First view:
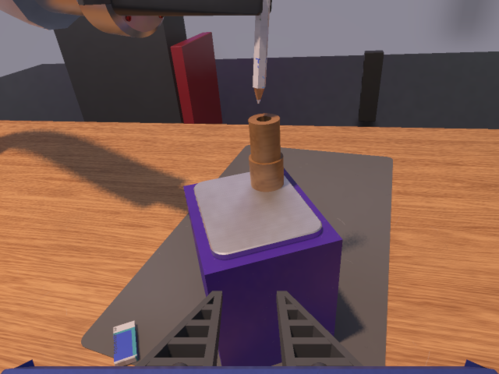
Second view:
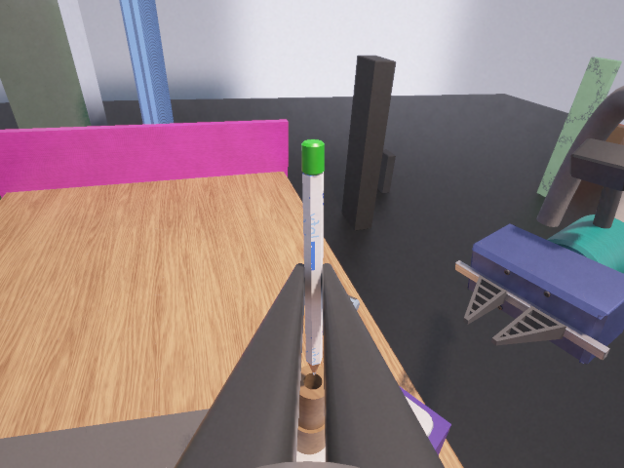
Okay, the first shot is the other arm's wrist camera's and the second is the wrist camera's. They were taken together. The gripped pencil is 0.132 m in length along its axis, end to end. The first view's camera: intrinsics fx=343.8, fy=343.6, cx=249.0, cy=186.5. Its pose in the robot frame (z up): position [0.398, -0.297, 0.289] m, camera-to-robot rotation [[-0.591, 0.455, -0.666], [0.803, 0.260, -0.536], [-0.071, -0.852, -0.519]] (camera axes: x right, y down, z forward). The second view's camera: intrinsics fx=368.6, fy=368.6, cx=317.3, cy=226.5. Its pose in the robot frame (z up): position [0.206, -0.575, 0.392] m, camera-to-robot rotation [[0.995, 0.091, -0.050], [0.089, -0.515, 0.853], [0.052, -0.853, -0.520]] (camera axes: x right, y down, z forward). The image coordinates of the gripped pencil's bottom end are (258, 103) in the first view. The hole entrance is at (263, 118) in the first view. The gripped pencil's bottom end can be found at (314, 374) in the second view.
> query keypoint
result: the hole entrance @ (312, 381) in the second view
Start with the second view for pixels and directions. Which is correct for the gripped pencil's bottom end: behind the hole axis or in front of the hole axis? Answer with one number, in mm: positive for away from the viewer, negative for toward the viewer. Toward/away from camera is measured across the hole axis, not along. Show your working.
The second view: bottom at (314, 374), hole at (312, 381)
The first view: bottom at (258, 103), hole at (263, 118)
Let g be the gap along the axis, d the offset away from the second view's camera, and s the offset to the right in the second view
s ≈ 0.5 mm
In the second view it looks 3.6 mm out along the axis: 0.59 g + 0.81 d = 3.6
In the first view it looks 11.1 mm out along the axis: 0.94 g - 0.19 d - 0.29 s = 11.1
Solving: g = 11.2 mm, d = -3.7 mm
=> -3.7
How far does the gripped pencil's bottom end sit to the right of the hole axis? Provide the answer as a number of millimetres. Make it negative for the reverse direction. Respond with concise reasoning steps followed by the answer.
Bottom at (314, 374), hole at (312, 381)
Gap along the axis ≈ 11.3 mm
Pushed straight in, it lands at (313, 386)
Its miss has a component of 0.9 px to the right
Scale that way ≈ 1.7 px/mm
Offset = 0.9 / 1.7 = 0.5 mm
=> 0.5
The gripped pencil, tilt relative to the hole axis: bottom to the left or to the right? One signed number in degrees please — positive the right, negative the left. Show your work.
Bottom at (314, 374)
50 mm back along its center line: (313, 303)
If it were straight, that would be at (318, 309)
The difference has a component of 5.6 px to the left
At about 1.99 px/mm, that's 5.6 / 1.99 = 2.8 mm
Its upper end leans asin(2.8 / 50) = 3° that way, so its bottom points to the right
=> 3
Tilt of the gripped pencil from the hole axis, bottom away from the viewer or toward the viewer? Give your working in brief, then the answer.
Bottom at (314, 374)
50 mm back along its center line: (313, 303)
If it were straight, that would be at (318, 309)
The difference has a component of 5.9 px away from the viewer
At about 1.4 px/mm, that's 5.9 / 1.4 = 4.2 mm
Its upper end leans asin(4.2 / 50) = 5° that way, so its bottom points toward the viewer
=> toward
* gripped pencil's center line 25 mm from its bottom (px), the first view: (260, 67)
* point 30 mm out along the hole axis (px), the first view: (261, 77)
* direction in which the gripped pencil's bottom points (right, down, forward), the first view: [-0.03, 0.85, 0.52]
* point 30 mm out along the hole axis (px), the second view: (315, 346)
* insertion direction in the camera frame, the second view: [-0.05, 0.85, 0.52]
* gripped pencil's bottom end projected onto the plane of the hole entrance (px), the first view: (259, 118)
